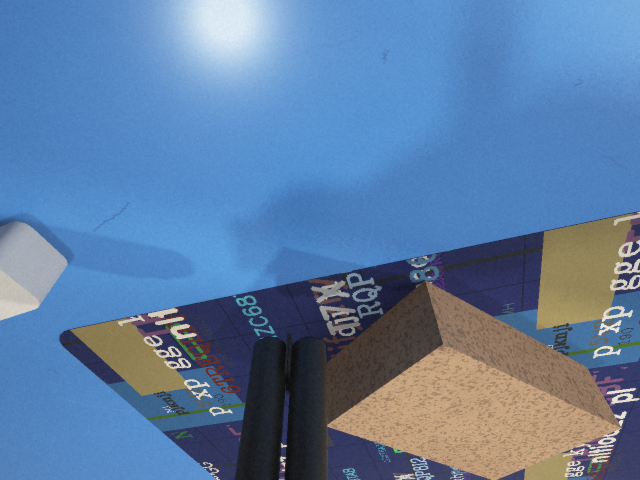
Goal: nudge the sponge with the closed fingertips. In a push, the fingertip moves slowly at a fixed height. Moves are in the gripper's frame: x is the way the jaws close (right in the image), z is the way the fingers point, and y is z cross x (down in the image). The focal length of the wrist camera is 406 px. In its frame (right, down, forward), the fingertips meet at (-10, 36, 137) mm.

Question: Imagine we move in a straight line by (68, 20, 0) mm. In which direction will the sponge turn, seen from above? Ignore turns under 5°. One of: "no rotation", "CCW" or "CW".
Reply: CW

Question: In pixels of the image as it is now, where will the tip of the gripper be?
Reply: (477, 378)

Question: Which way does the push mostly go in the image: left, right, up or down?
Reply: right

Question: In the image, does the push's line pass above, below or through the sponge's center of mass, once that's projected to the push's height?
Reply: Above it
